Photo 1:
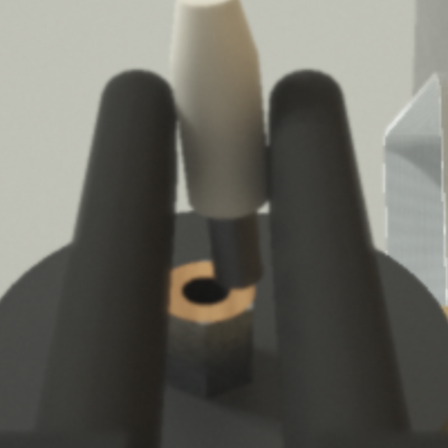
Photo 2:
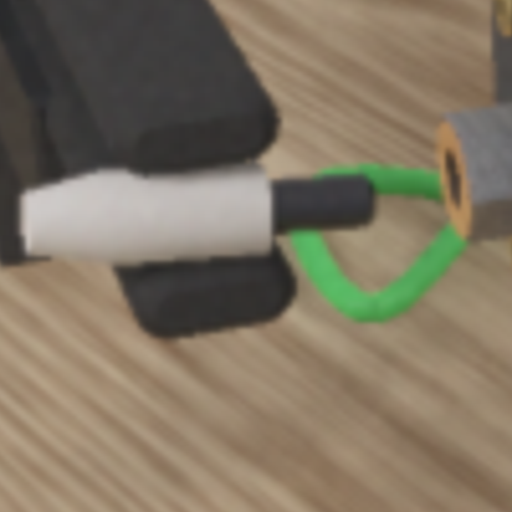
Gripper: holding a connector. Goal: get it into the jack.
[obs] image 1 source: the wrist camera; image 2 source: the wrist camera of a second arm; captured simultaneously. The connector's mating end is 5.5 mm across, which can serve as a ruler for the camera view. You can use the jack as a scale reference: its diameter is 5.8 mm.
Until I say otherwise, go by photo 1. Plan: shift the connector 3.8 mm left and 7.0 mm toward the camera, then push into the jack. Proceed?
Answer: No. That move goes the wrong way. Swing the connector's rear end 5.6° right, pivoting on its tip. Move the connector 3.8 mm left and 7.0 mm away from the camera. Then slide it straight in.

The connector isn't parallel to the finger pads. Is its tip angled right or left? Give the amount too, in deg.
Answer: Right, 5.6°

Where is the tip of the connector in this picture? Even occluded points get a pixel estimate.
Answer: [239, 279]

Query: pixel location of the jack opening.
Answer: [205, 291]

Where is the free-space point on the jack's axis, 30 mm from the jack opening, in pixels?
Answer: [203, 60]

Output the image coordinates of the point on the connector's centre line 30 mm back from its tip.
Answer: [211, 31]

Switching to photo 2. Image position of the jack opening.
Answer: [454, 179]

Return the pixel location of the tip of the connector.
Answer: [372, 199]

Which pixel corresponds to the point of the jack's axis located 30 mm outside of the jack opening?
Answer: [148, 230]

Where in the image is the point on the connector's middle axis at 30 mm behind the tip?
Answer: [68, 221]

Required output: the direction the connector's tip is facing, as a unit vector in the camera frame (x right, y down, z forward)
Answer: [0.95, -0.10, 0.28]

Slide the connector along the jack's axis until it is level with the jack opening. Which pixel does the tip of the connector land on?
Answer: [438, 189]

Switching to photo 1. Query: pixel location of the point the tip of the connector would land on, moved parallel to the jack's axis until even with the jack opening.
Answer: [238, 328]
